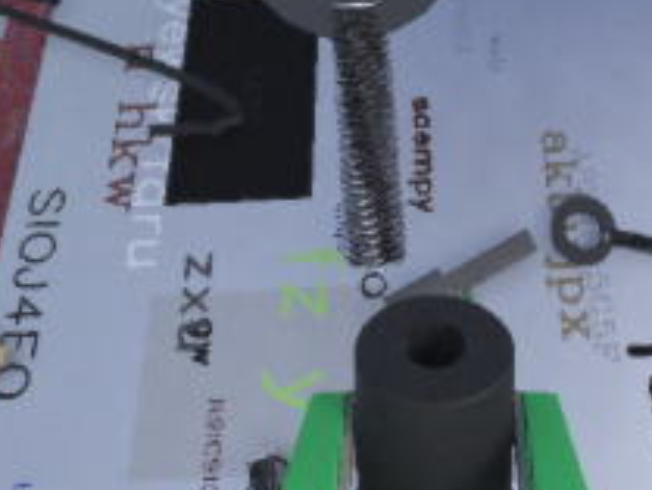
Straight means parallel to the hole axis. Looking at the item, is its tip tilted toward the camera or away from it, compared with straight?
toward
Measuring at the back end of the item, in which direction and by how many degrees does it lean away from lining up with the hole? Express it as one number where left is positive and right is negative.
+4°
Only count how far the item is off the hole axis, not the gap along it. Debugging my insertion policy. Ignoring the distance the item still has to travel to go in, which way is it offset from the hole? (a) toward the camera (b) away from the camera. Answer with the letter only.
b
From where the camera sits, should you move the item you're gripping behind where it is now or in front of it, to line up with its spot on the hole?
In front
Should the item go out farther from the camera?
No
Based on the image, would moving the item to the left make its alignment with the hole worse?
Yes
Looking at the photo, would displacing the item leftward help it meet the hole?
No
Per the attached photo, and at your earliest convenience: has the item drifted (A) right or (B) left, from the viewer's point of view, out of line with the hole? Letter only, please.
B
